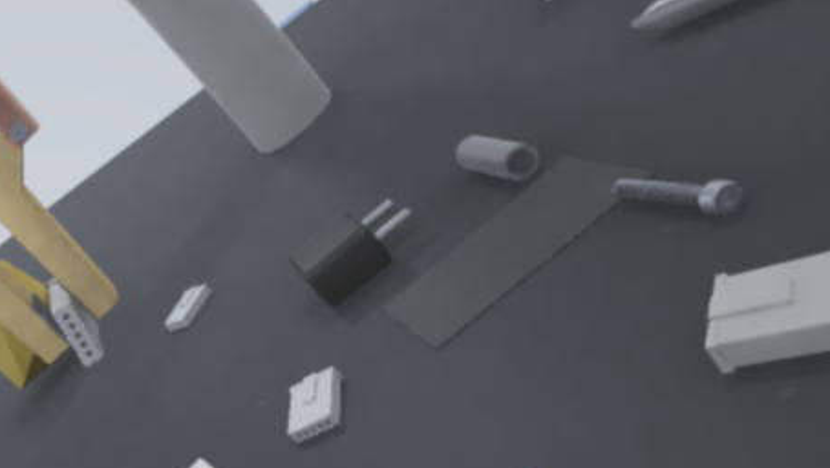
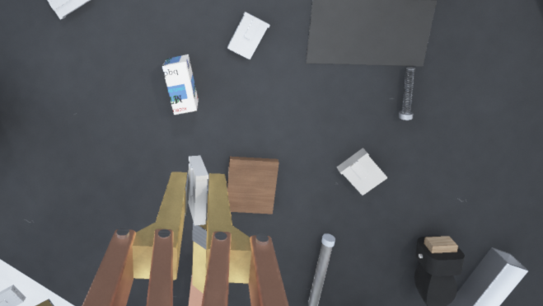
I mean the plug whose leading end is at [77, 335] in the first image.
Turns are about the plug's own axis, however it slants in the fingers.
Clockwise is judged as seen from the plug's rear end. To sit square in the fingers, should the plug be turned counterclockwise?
no

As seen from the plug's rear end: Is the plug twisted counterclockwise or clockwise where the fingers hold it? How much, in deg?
counterclockwise, 13°

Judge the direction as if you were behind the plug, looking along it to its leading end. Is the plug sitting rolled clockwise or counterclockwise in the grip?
counterclockwise
